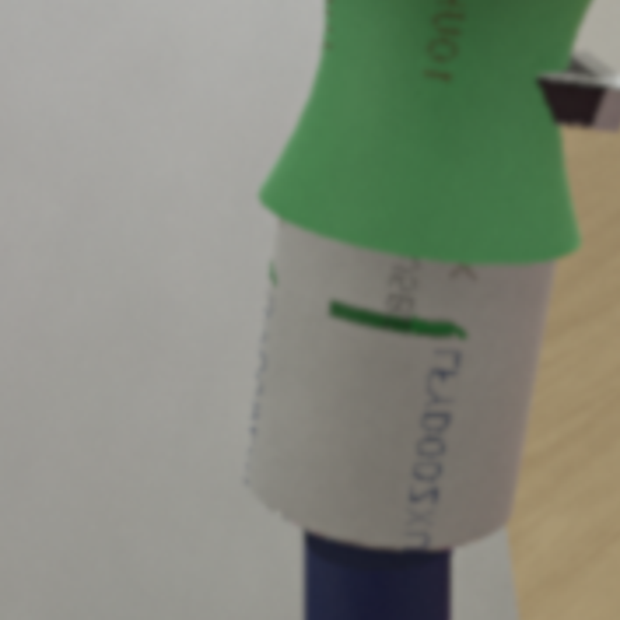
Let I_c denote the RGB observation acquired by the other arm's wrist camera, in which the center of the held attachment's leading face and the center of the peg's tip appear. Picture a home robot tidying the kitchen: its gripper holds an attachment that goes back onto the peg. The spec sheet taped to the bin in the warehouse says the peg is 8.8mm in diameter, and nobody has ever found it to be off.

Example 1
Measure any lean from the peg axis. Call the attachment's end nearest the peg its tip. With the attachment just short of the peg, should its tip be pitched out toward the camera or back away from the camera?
Back away from the camera

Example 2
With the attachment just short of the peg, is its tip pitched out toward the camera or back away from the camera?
Out toward the camera

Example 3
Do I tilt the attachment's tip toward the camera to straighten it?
No.

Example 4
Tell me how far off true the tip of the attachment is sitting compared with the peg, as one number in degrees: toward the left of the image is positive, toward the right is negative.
8°
